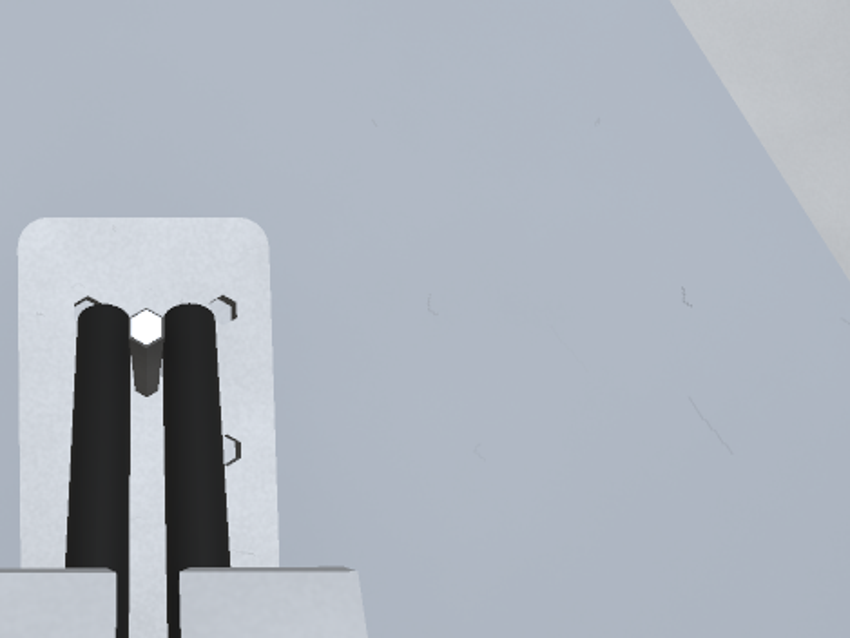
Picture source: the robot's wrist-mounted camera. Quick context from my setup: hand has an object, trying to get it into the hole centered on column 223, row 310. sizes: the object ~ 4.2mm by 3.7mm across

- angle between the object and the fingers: 58 deg
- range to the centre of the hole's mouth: 17.1 cm
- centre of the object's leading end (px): [146, 384]
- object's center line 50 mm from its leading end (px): [146, 339]
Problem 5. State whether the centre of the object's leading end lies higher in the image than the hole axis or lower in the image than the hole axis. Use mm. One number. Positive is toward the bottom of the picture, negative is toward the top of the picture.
12.3
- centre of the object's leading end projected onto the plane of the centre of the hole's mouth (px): [145, 385]
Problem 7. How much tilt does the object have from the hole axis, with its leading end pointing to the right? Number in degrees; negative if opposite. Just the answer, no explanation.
6
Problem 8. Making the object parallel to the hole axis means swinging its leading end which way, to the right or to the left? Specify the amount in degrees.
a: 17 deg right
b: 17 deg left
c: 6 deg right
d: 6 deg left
d
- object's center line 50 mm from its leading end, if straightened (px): [191, 358]
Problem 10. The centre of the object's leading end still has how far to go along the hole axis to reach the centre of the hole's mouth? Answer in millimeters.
Unclear when looking along the axis: probably 0 to 6 mm. A look from the side would help.
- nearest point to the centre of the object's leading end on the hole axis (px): [225, 308]
